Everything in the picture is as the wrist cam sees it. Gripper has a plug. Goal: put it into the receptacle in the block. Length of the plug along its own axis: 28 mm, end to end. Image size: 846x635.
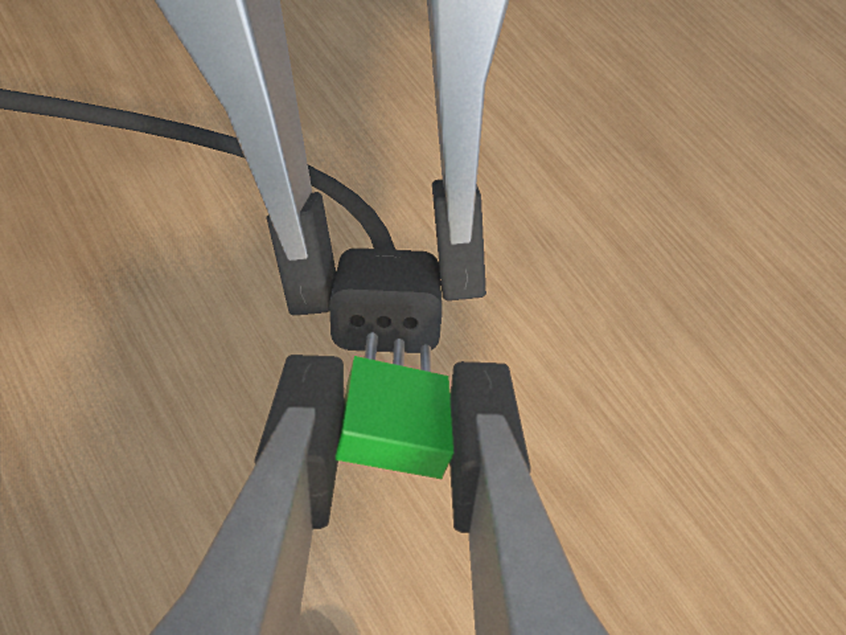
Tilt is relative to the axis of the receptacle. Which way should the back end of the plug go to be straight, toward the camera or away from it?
Away from the camera, by 2°.
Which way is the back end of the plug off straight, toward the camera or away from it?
Toward the camera, by 2°.
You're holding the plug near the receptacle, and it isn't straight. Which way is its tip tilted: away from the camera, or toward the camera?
away
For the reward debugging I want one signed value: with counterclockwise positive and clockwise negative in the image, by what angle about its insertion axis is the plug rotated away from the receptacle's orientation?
-12°
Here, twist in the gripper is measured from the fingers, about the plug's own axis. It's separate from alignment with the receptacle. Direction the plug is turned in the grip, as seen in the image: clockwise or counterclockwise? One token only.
clockwise
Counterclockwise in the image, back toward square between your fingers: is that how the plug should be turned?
Yes
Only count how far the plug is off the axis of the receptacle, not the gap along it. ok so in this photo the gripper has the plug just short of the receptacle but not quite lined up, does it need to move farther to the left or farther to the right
farther to the left
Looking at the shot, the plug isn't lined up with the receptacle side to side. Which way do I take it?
Left
